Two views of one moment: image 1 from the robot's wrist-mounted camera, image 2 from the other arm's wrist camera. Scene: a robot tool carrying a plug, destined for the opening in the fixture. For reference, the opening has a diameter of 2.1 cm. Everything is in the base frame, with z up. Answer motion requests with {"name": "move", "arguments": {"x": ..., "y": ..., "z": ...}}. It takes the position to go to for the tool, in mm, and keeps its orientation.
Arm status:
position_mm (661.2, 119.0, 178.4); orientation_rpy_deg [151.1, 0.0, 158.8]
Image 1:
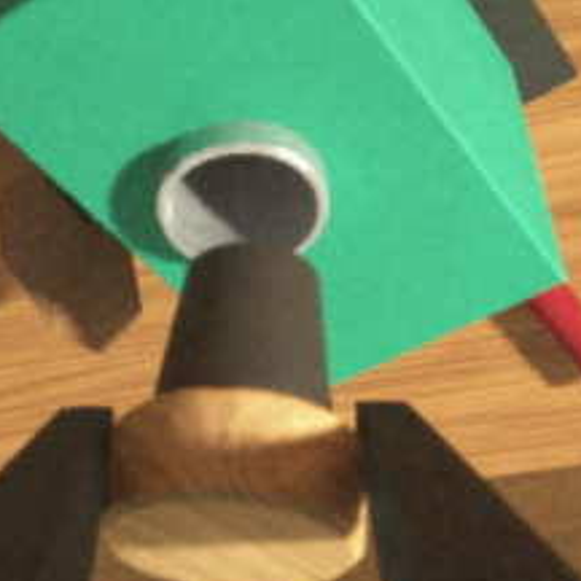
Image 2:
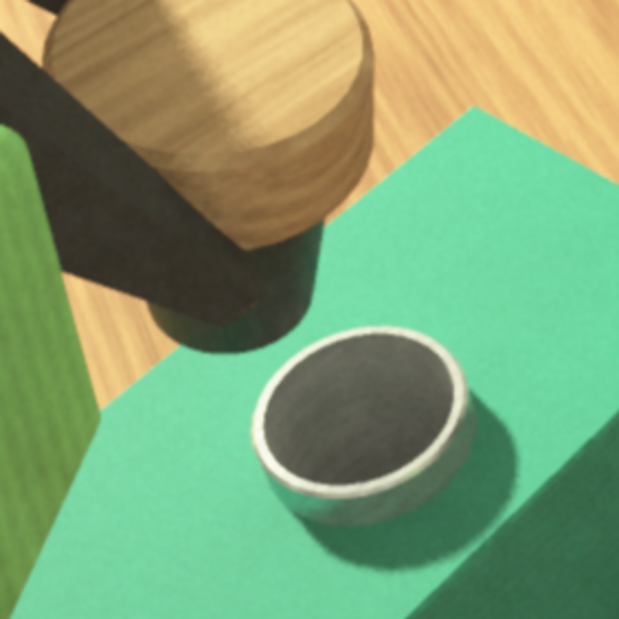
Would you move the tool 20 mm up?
{"name": "move", "arguments": {"x": 661.2, "y": 119.0, "z": 198.4}}
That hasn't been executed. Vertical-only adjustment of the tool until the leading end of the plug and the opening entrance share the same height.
{"name": "move", "arguments": {"x": 661.2, "y": 119.0, "z": 157.2}}
